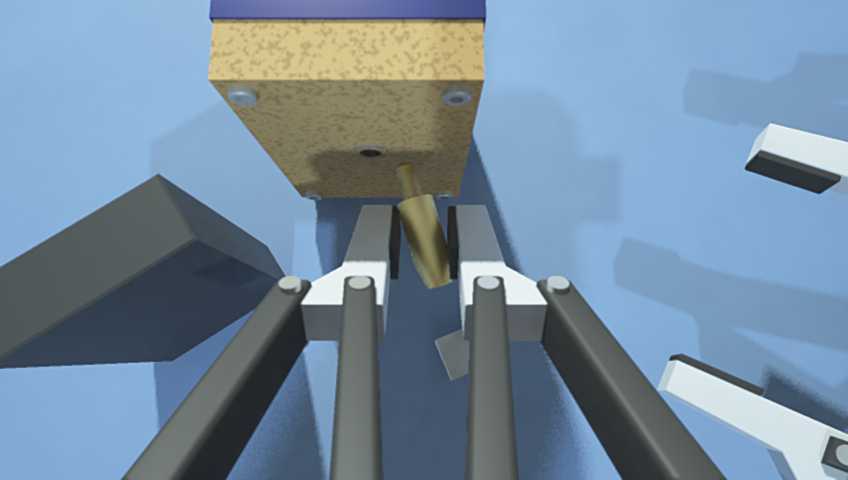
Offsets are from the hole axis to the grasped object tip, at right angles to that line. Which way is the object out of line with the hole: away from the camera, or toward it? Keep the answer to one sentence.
It is out of line away from the camera.
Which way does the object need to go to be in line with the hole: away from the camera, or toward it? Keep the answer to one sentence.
It needs to go toward the camera.
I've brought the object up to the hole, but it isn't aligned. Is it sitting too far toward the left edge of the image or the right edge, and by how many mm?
The right edge, 9.3 mm
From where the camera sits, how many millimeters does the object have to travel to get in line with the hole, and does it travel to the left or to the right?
9.3 mm, to the left
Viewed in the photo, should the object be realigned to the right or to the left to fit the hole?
Left
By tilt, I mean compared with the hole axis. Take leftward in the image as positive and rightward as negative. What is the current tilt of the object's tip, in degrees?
17°
